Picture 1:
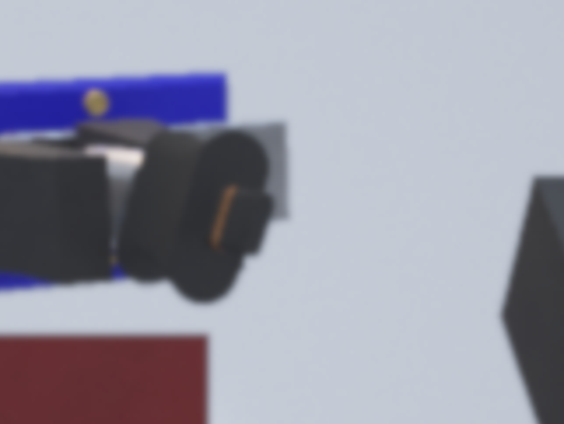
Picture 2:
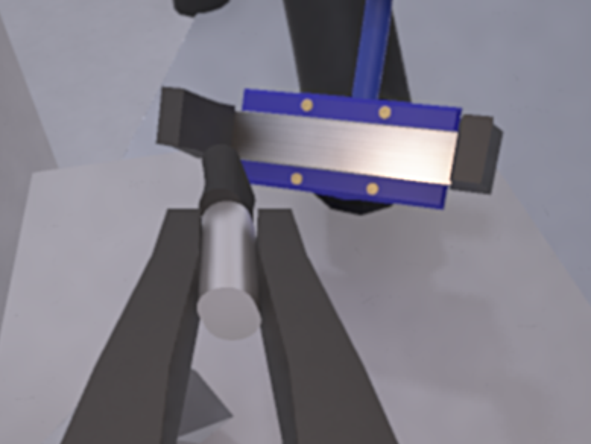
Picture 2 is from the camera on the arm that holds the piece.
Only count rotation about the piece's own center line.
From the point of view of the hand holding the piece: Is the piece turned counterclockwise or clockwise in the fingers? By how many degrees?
Counterclockwise, 20°
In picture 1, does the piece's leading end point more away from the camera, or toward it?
Toward
